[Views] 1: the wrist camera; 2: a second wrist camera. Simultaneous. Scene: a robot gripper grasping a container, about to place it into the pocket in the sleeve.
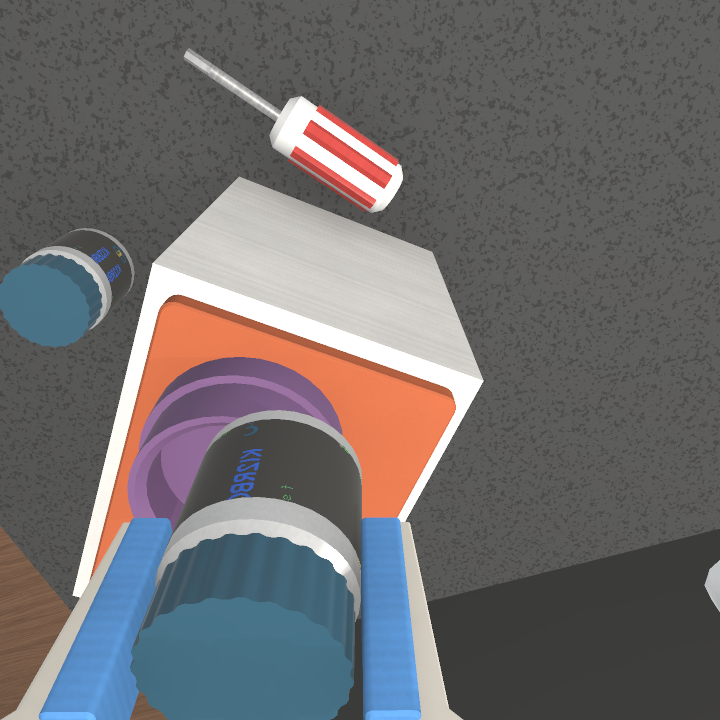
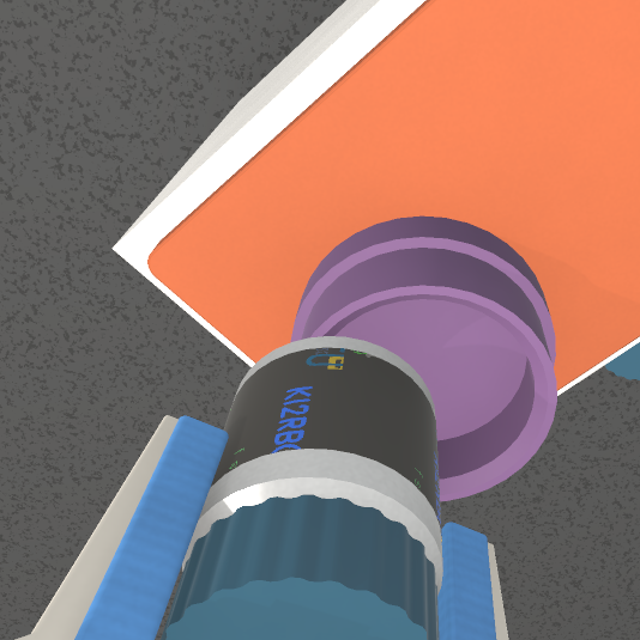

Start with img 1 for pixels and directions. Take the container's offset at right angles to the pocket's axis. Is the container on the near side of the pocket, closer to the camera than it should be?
Yes
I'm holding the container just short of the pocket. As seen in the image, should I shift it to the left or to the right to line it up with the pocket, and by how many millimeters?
To the left, 9.8 mm
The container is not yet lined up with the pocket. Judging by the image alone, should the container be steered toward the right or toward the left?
Toward the left
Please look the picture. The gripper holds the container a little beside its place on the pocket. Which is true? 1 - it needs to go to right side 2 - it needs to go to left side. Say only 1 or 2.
2
